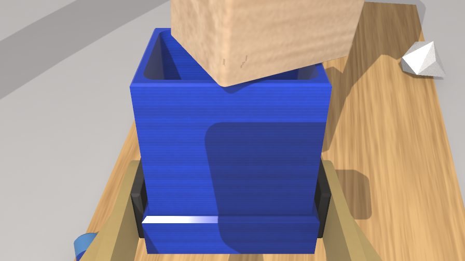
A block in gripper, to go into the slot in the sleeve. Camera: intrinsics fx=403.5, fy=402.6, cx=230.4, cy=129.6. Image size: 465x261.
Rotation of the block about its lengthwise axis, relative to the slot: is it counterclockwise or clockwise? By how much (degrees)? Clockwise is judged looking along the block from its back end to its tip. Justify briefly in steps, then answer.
Across its tip, its midline runs from (192,58) to (316,32)
Matched to the slot, that would run from (185,39) to (331,49)
So it's rolled about 30° counterclockwise
Answer: counterclockwise, 30°
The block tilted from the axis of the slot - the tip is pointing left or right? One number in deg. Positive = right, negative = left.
-5
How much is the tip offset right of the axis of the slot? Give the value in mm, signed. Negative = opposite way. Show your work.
Tip at (259,44), slot at (230,51)
Gap along the axis ≈ 2.0 mm
Pushed straight in, it lands at (258,55)
Its miss has a component of 28.2 px right
Scale that way ≈ 5.57 px/mm
Offset = 28.2 / 5.57 = 5.1 mm
Answer: 5.1
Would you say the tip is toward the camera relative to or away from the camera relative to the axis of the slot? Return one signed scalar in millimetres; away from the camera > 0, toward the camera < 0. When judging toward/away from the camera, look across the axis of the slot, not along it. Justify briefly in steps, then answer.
Tip at (259,44), slot at (230,51)
Gap along the axis ≈ 2.0 mm
Pushed straight in, it lands at (258,55)
Its miss has a component of 2.9 px toward the camera
Scale that way ≈ 2.29 px/mm
Offset = 2.9 / 2.29 = 1.3 mm
Answer: -1.3
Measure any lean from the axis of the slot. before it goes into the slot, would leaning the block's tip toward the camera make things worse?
no
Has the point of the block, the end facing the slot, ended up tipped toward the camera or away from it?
Away from it
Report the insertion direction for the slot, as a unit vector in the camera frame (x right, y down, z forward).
[0.00, 0.82, 0.57]
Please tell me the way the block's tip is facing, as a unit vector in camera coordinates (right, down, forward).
[-0.08, 0.77, 0.63]
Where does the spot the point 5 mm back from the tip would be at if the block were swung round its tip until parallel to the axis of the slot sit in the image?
(260,16)
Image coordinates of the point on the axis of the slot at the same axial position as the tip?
(230,41)
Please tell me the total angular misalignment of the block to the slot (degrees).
7°
